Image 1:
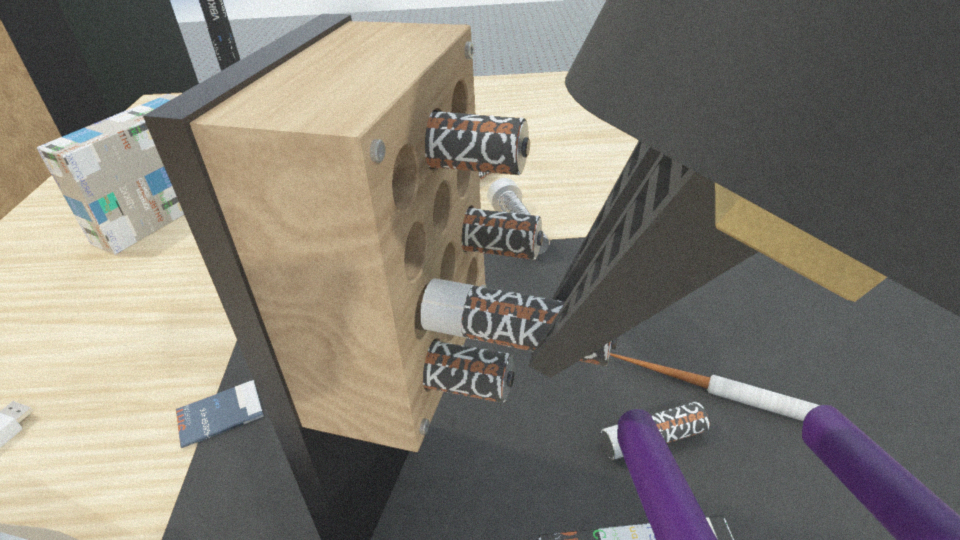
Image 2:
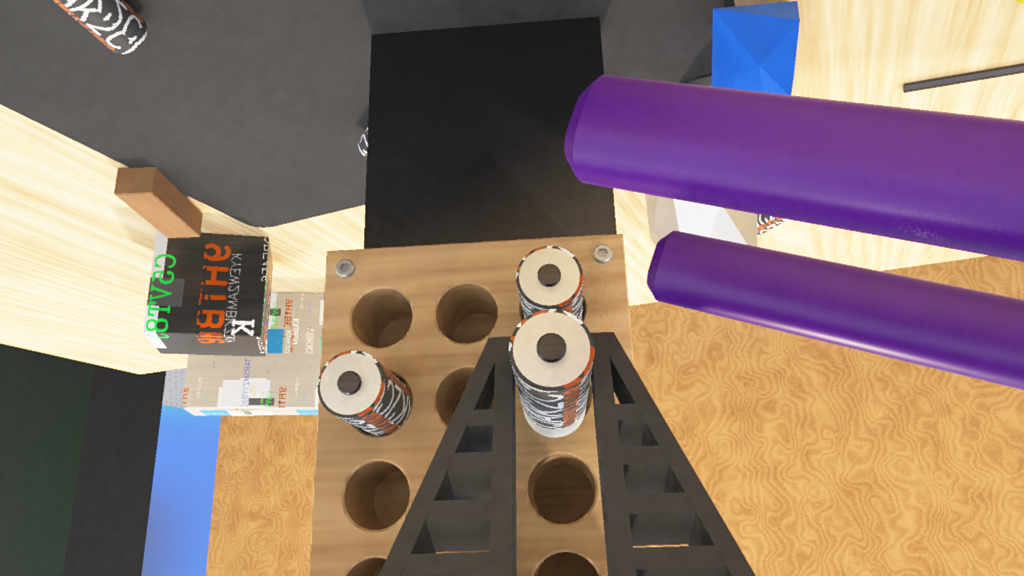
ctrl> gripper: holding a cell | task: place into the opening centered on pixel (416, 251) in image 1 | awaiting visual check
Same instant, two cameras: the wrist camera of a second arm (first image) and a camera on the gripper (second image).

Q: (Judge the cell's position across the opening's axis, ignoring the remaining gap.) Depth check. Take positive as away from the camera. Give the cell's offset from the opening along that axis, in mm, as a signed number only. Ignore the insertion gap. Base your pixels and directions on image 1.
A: +12.4
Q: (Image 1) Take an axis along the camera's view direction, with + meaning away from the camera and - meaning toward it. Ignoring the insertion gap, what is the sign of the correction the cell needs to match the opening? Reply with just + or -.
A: -
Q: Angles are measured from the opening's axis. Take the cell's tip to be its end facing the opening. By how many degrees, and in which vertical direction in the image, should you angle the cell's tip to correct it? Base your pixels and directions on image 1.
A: 2.0° down
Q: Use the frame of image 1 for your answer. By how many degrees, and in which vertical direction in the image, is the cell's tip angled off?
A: 2.0° up
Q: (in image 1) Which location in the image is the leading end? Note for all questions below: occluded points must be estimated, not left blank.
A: (429, 303)
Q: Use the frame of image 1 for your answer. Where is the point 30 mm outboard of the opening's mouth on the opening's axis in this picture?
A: (531, 266)
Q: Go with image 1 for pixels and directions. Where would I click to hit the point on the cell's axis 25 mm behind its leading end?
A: (517, 320)
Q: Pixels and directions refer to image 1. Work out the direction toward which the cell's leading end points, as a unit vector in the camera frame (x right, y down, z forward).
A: [-0.96, -0.17, 0.24]
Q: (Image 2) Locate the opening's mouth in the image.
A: (561, 488)
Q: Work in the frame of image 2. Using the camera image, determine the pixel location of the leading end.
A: (554, 406)
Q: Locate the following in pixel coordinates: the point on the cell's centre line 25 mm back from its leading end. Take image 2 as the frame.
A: (553, 382)
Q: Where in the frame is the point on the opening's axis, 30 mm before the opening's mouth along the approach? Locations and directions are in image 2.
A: (558, 478)
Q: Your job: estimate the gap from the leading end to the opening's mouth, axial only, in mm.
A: 1.2
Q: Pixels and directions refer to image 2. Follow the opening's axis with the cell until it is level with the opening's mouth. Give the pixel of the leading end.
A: (554, 407)
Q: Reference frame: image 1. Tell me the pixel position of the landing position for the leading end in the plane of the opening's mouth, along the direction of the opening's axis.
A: (425, 302)
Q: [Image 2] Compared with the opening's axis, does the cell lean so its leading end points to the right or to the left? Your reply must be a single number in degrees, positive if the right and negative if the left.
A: -1.1
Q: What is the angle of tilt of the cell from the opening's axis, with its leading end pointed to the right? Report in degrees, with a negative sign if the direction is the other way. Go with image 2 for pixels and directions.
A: -1.1
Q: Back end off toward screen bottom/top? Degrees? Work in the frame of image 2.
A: Toward screen top, 1.6°
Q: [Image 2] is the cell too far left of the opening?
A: yes
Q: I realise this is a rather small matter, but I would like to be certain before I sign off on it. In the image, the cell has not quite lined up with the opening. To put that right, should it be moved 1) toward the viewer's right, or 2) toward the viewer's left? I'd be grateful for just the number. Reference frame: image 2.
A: 1
